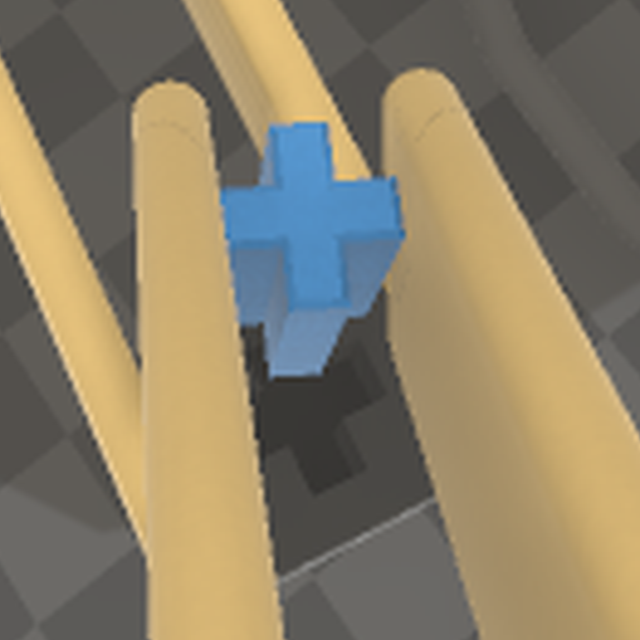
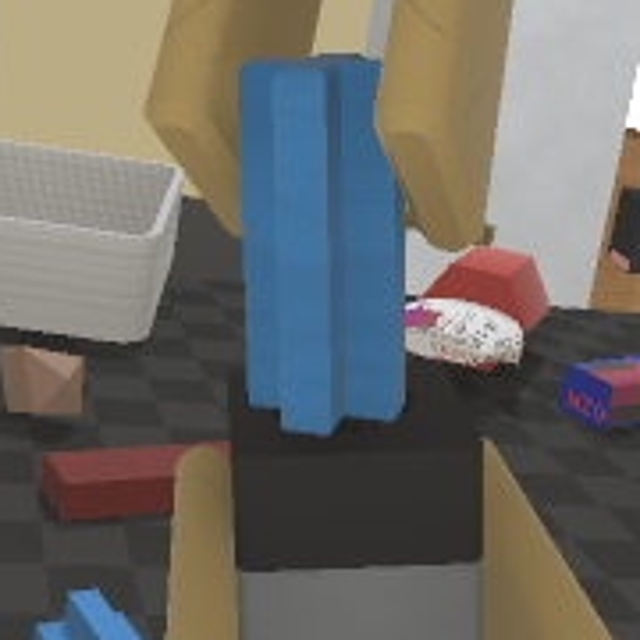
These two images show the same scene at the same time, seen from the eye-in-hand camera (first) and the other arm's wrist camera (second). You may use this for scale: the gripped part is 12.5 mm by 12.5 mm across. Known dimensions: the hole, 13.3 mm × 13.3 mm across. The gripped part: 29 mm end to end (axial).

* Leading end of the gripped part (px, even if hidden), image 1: [285, 296]
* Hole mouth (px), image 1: [301, 402]
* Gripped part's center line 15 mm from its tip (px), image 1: [296, 257]
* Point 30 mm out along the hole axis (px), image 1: [331, 337]
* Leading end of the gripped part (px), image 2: [327, 407]
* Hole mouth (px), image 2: [345, 404]
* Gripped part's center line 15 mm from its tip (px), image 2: [324, 234]
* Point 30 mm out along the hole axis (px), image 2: [339, 73]
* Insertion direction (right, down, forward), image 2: [0.04, 0.97, 0.23]
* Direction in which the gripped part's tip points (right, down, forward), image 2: [0.04, 0.97, 0.23]
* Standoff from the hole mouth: 2.9 mm
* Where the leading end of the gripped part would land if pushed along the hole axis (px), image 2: [327, 439]
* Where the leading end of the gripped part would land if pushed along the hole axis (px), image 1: [283, 303]
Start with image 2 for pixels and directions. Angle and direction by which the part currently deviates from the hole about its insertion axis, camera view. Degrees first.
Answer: 21° clockwise
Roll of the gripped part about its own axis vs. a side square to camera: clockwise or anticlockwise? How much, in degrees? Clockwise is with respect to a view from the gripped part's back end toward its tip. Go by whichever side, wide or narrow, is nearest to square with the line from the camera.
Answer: 16° clockwise
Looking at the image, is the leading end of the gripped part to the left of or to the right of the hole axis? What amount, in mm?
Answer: 1.6 mm left
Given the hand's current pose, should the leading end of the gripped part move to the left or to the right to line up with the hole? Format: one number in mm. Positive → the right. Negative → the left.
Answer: 1.6
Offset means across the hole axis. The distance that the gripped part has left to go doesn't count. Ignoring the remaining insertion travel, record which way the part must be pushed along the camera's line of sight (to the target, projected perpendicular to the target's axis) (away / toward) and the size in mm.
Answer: Away, 7.7 mm
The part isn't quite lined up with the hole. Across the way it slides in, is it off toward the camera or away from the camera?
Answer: toward
